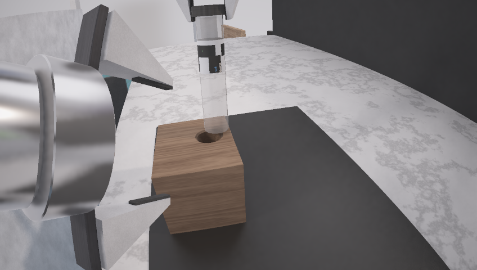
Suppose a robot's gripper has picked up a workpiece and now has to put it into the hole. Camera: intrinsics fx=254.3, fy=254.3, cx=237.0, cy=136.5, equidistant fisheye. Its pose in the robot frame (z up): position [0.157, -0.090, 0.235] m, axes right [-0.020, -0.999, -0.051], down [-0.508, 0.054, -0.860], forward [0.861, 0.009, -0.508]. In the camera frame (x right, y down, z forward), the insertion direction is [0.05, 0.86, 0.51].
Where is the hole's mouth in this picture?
[209, 135]
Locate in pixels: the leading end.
[216, 128]
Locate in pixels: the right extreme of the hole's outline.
[221, 134]
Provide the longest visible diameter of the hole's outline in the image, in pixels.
25 px
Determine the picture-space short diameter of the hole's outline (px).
12 px
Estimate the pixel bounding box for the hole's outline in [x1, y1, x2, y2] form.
[196, 129, 221, 142]
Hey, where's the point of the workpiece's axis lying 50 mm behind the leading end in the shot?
[213, 88]
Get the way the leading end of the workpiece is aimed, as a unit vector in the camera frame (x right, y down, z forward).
[0.04, 0.88, 0.48]
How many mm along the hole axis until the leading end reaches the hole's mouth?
3.9 mm
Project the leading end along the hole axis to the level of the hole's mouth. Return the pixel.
[217, 131]
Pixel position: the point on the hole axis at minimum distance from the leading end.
[208, 132]
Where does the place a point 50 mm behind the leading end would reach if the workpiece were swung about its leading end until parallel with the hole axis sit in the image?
[212, 89]
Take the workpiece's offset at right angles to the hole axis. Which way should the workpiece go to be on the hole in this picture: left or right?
left
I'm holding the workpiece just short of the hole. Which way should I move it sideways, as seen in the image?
Left.
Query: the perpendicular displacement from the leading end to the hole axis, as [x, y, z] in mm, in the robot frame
[-8.7, 9.0, 0.0]
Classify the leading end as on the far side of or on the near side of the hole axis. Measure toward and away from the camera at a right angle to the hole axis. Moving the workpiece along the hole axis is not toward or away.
Far side
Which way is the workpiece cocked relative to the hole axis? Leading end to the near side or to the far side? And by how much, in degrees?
Near side, 2°
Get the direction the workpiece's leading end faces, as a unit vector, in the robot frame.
[-0.04, 0.02, -1.00]
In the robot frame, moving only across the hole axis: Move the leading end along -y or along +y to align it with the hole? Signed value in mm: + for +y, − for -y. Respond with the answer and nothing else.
9.0
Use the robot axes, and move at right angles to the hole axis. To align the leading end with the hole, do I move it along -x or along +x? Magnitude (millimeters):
Unclear from this view: somewhere between 11.0 mm -x and 1.0 mm -x. A closer look or another angle would help.
